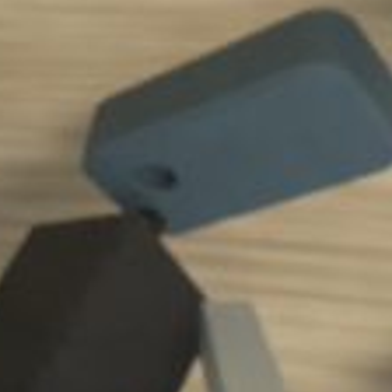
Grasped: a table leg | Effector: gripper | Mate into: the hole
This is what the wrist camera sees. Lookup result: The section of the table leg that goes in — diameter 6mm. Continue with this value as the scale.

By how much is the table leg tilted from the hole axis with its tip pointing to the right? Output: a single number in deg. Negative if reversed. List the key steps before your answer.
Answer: Tip at (152, 216)
30 mm back along its center line: (79, 348)
If it were straight, that would be at (126, 361)
The difference has a component of 49.6 px to the left
At about 6.12 px/mm, that's 49.6 / 6.12 = 8.1 mm
Its rear end leans asin(8.1 / 30) = 16° that way, so its tip points to the right
Answer: 16

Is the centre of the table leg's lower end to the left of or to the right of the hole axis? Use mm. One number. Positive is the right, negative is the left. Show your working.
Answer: Tip at (152, 216), hole at (154, 179)
Gap along the axis ≈ 5.9 mm
Pushed straight in, it lands at (157, 191)
Its miss has a component of 4.5 px to the right
Scale that way ≈ 5.48 px/mm
Offset = 4.5 / 5.48 = 0.8 mm
Answer: 0.8

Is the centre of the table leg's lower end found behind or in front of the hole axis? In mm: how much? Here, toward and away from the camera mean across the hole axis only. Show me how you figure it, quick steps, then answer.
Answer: Tip at (152, 216), hole at (154, 179)
Gap along the axis ≈ 5.9 mm
Pushed straight in, it lands at (157, 191)
Its miss has a component of 11.2 px away from the viewer
Scale that way ≈ 3.43 px/mm
Offset = 11.2 / 3.43 = 3.3 mm
Answer: Behind, 3.3 mm

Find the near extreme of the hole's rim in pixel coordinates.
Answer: (157, 166)

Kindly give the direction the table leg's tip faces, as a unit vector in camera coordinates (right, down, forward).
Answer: [0.46, -0.72, 0.52]
